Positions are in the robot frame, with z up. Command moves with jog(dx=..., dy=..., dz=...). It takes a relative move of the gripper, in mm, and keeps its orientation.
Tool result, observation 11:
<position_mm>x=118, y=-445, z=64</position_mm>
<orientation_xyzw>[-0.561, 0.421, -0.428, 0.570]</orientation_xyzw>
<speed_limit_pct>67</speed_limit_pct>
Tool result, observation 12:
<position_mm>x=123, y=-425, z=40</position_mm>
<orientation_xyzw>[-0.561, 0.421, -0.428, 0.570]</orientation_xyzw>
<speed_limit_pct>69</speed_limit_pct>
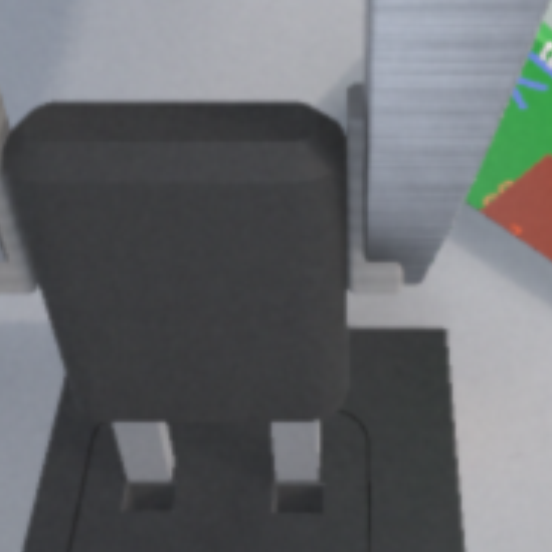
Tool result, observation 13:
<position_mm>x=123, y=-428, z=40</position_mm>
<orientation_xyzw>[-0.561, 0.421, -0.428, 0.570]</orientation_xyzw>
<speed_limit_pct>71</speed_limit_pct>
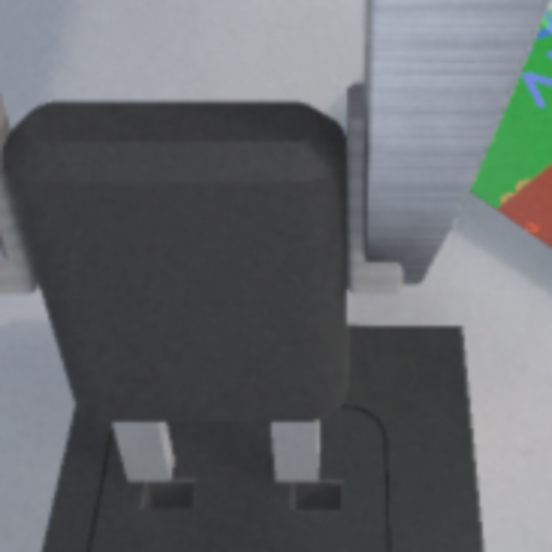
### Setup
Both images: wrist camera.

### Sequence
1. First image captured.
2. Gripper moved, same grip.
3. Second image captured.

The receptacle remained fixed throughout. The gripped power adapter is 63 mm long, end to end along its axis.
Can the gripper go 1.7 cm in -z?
jog(dx=0, dy=0, dz=-17)
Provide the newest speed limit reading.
71%
